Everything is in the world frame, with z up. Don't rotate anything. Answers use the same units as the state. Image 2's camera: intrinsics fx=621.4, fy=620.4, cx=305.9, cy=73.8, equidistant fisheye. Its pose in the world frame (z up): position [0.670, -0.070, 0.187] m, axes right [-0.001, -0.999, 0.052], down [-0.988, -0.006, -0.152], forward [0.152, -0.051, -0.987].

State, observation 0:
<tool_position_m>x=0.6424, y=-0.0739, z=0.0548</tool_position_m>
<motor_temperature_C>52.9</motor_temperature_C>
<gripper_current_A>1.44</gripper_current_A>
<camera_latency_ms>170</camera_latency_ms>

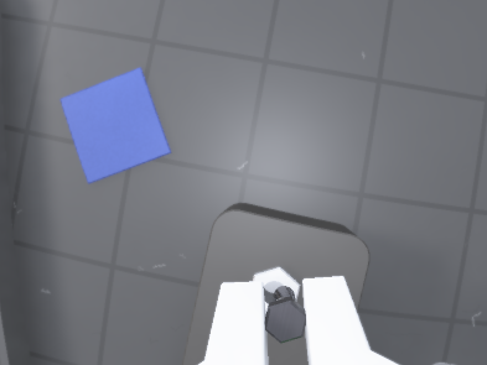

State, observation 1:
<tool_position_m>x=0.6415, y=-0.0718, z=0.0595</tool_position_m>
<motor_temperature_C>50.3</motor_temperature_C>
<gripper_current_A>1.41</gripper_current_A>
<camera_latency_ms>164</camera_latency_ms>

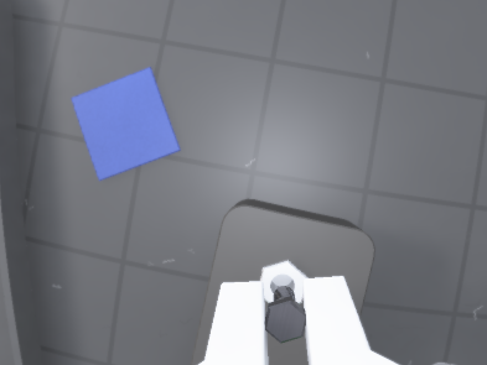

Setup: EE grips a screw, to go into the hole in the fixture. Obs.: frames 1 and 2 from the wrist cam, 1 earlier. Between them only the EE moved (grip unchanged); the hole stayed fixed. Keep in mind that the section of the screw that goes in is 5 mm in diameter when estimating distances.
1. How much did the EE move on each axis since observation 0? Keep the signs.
x=-0.0009, y=0.0021, z=0.0047
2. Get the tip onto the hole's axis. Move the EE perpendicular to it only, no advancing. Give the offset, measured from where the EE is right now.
x=0.0005, y=0.0002, z=0.0000
